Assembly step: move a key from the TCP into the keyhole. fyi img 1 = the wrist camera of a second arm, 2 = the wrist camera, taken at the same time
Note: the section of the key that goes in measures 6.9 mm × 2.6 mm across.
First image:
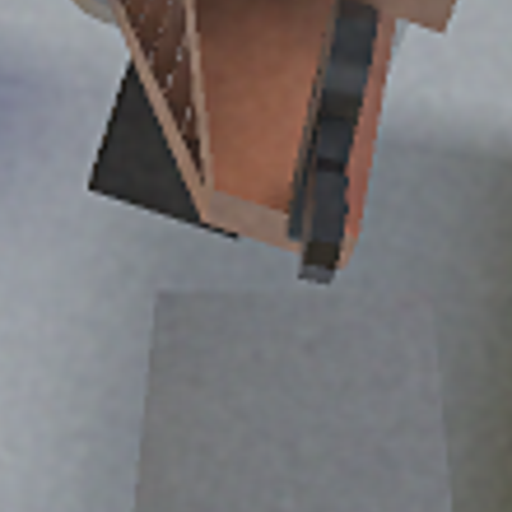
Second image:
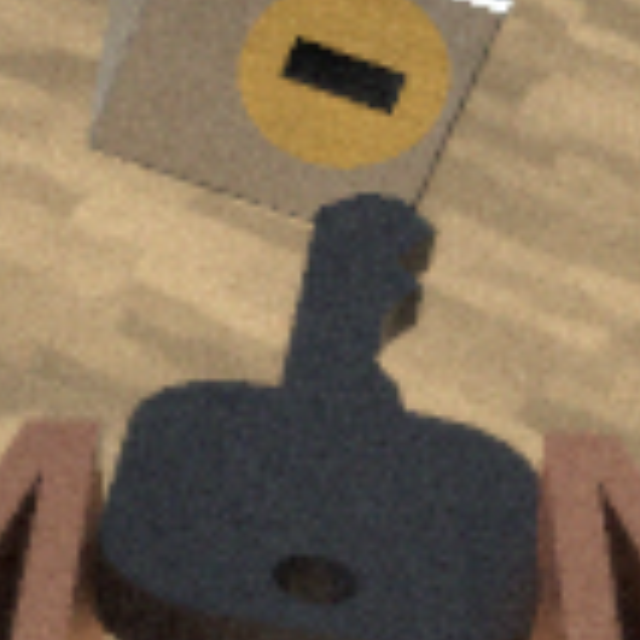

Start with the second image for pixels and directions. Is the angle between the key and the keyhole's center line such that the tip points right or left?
right
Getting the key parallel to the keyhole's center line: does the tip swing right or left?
left
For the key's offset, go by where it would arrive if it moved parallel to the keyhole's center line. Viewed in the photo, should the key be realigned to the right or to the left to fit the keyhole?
Left
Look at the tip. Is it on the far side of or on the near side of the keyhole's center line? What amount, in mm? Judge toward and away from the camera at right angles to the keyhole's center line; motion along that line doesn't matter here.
0.0 mm
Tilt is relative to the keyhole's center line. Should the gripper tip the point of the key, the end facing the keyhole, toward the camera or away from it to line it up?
Toward the camera
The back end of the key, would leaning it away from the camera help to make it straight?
Yes
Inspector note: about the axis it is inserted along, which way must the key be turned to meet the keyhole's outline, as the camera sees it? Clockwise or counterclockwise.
clockwise
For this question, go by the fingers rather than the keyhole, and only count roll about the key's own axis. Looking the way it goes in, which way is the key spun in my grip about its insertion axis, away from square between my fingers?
Clockwise
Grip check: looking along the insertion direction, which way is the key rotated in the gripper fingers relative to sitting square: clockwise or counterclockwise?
Clockwise
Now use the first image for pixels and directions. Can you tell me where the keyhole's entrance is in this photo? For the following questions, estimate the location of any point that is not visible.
[313, 388]
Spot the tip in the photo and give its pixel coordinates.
[322, 254]
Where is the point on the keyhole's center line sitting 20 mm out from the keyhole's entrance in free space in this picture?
[312, 259]
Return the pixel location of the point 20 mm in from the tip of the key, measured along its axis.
[328, 166]
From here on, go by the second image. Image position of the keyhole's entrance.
[344, 75]
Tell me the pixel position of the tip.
[378, 214]
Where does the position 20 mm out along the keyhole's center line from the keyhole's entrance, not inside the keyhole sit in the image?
[340, 243]
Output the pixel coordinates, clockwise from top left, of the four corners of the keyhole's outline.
[296, 35], [408, 74], [390, 114], [279, 75]
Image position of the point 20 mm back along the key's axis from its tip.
[348, 389]
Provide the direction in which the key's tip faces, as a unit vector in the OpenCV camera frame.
[0.11, -0.52, 0.85]
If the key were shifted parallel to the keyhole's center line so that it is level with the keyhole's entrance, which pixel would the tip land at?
[378, 75]
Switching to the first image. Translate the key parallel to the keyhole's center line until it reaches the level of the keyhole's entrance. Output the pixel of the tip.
[324, 363]
